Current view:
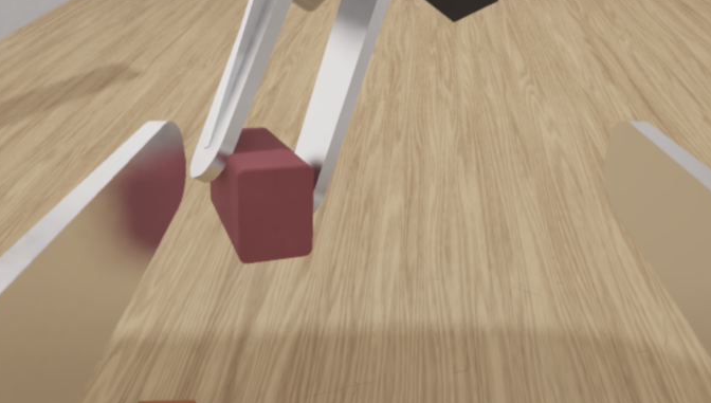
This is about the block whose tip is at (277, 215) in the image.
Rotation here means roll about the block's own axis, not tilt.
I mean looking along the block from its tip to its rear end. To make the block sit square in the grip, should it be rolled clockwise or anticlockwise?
clockwise

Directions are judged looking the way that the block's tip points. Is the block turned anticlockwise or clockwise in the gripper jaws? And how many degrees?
30.0° clockwise
